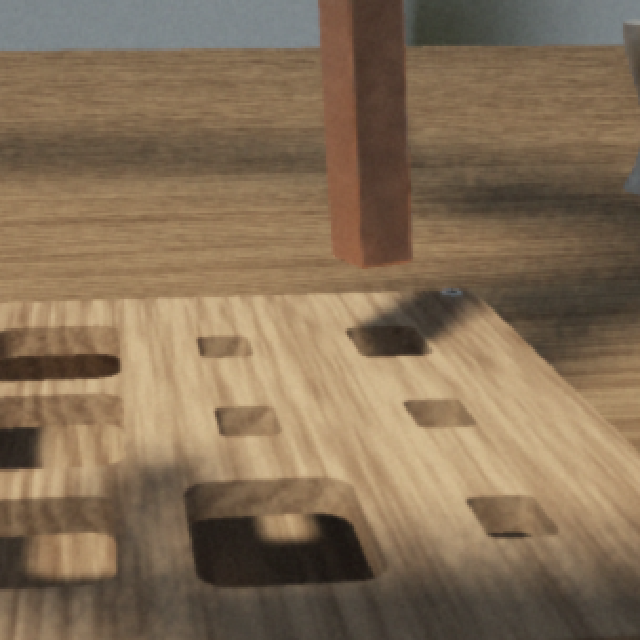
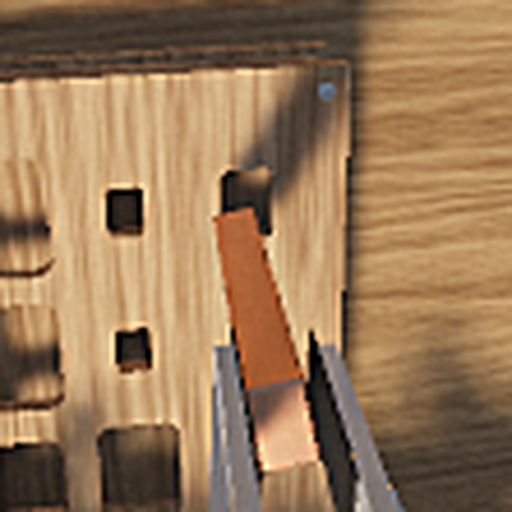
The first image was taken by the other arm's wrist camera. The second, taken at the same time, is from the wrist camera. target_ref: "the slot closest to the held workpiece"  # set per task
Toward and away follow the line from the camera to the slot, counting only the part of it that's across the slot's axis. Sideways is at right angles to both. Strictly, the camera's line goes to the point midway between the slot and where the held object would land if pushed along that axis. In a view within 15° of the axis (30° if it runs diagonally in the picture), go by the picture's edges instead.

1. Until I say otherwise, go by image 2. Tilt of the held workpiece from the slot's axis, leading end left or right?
right
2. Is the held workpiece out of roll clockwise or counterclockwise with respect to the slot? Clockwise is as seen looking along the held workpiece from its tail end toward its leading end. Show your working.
Across its leading end, its midline runs from [221, 244] to [257, 236]
Matched to the slot, that would run from [221, 241] to [257, 239]
So it's rolled about 11° counterclockwise
Final answer: counterclockwise
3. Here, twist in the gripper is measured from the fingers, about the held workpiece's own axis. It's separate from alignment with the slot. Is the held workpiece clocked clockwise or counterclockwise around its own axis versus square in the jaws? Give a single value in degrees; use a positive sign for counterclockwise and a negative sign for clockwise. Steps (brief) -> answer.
Across its leading end, its midline runs from [221, 244] to [257, 236]
Square in the fingers, that would run from [221, 240] to [257, 240]
So it's rolled about 13° counterclockwise
Final answer: +13
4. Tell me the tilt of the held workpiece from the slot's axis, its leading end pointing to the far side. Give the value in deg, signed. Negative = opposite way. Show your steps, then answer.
If it were straight, the held workpiece would be seen about 25° from end-on
It's seen about 20° from end-on
Its tail end leans 25 - 20 = 5° to the near side, so its leading end points to the far side
Final answer: +5
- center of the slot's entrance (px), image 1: [388, 340]
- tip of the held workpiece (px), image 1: [371, 260]
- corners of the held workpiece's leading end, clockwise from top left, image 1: [335, 257], [379, 251], [409, 263], [363, 269]
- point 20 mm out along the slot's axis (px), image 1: [393, 224]
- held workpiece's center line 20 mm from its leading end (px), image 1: [366, 135]
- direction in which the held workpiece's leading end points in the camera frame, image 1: [0.07, 0.93, 0.36]
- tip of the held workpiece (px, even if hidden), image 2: [239, 240]
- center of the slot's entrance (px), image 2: [246, 205]
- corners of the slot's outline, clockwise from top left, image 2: [219, 171], [273, 168], [273, 237], [220, 241]
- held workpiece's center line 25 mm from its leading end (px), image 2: [249, 283]
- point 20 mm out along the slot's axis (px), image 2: [261, 238]
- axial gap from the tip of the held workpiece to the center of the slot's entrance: 14.7 mm
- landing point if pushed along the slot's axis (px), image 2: [230, 215]
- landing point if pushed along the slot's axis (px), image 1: [368, 345]
